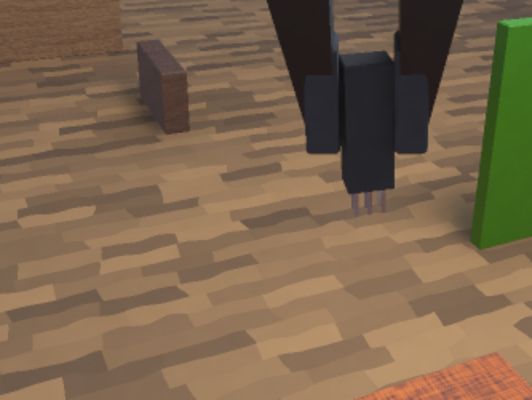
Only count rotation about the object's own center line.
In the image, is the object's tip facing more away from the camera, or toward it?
away
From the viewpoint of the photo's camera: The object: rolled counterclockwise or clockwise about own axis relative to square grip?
counterclockwise
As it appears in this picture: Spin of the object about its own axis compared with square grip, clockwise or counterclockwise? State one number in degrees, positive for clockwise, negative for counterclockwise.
-13
